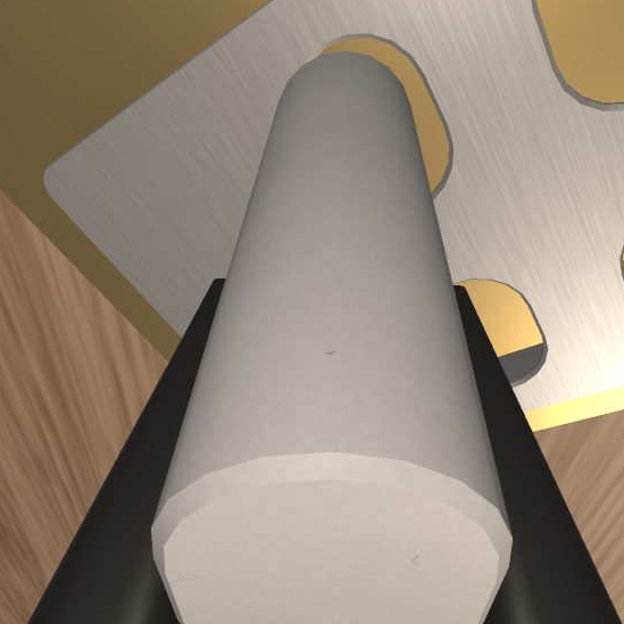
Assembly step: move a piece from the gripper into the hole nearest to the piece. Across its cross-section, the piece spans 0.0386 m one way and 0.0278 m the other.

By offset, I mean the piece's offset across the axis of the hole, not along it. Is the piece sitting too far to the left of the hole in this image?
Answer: Yes

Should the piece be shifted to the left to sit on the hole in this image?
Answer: No

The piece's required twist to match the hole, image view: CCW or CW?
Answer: CCW

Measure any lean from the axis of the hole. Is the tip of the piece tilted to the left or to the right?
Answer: The tip is tilted to the left.

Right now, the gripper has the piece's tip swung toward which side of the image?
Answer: Left
